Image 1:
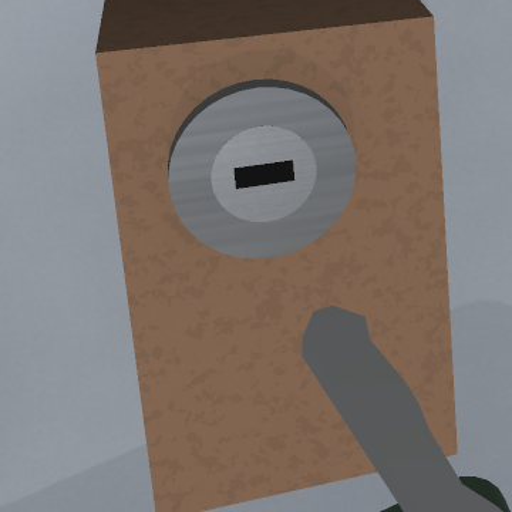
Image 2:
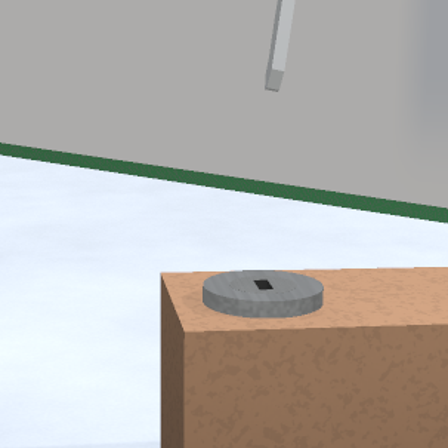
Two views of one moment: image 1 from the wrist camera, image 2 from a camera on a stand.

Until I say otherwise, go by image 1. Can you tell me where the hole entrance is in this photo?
(264,174)
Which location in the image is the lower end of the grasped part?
(323,318)
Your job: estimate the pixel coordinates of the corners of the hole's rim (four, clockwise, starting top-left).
(233,168), (292,159), (294,180), (235,189)
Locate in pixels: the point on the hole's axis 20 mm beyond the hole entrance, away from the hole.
(279,242)
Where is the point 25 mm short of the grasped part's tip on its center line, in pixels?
(446,493)
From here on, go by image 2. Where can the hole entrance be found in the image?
(263,284)
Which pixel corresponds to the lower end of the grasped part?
(272,89)
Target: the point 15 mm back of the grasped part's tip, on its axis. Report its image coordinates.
(284,7)
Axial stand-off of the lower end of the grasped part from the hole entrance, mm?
35.6 mm
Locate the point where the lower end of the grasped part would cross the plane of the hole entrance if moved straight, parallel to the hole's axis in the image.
(267,281)
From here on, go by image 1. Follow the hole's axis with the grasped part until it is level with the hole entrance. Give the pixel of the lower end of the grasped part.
(286,180)
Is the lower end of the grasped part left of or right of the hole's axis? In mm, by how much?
right, 2.4 mm
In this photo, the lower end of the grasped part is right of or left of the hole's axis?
right
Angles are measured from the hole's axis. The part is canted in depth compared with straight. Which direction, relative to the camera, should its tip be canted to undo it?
Away from the camera
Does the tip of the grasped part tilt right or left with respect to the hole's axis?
left
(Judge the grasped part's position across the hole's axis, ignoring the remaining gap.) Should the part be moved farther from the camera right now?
No
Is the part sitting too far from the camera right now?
Yes
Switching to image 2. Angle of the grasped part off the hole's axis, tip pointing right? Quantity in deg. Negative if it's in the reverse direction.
-7
